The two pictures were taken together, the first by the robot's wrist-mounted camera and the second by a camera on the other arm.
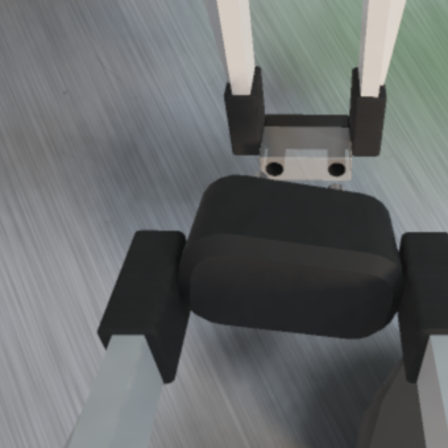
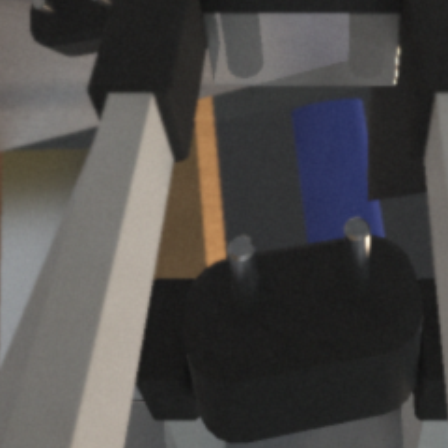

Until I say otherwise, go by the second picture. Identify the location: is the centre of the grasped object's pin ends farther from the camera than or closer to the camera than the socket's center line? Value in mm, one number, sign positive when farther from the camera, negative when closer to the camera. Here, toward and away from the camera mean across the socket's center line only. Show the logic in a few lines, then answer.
The second picture: tip at (299, 236), socket at (306, 63)
The first picture: tip at (298, 183), socket at (305, 169)
Let g be the gap along the axis, d the offset away from the second picture's camera, and s the offset to the right in the second picture
s ≈ -2.4 mm
In the second picture it looks 27.3 mm out along the axis: 0.63 g - 0.78 d - 0.01 s = 27.3
In the first picture it looks 3.5 mm out along the axis: 0.63 g + 0.78 d + 0.03 s = 3.5
Solving: g = 24.5 mm, d = -15.2 mm
So: -15.2

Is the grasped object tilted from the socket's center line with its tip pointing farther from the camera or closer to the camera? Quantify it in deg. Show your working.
Tip at (299, 236)
30 mm back along its center line: (305, 340)
If it were straight, that would be at (305, 314)
The difference has a component of 27.5 px closer to the camera
At about 5.85 px/mm, that's 27.5 / 5.85 = 4.7 mm
Its back end leans asin(4.7 / 30) = 9° that way, so its tip points farther from the camera
So: Farther, 9°

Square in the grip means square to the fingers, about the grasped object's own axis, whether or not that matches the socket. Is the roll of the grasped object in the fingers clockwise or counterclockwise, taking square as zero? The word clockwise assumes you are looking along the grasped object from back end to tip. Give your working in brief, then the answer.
Across its tip, its midline runs from (228, 248) to (369, 225)
Square in the fingers, that would run from (228, 237) to (371, 236)
So it's rolled about 10° clockwise
So: Clockwise

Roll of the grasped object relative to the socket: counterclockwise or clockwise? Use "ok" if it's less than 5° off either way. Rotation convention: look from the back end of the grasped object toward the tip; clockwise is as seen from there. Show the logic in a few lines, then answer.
Across its tip, its midline runs from (228, 248) to (369, 225)
Matched to the socket, that would run from (228, 237) to (371, 236)
So it's rolled about 10° clockwise
So: Clockwise

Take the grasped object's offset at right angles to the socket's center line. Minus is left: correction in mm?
2.4 mm

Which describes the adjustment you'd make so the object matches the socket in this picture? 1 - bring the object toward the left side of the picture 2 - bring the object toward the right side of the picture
2
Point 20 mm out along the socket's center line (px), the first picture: (304, 215)
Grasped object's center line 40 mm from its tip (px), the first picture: (292, 299)
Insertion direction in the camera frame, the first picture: [-0.01, -0.67, 0.74]
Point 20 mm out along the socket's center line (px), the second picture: (309, 136)
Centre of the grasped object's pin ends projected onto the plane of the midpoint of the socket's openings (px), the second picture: (294, 151)
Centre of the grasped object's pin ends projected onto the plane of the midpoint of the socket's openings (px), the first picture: (301, 127)

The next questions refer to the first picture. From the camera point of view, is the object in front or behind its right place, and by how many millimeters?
In front, 15.3 mm

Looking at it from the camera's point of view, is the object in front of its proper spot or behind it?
front
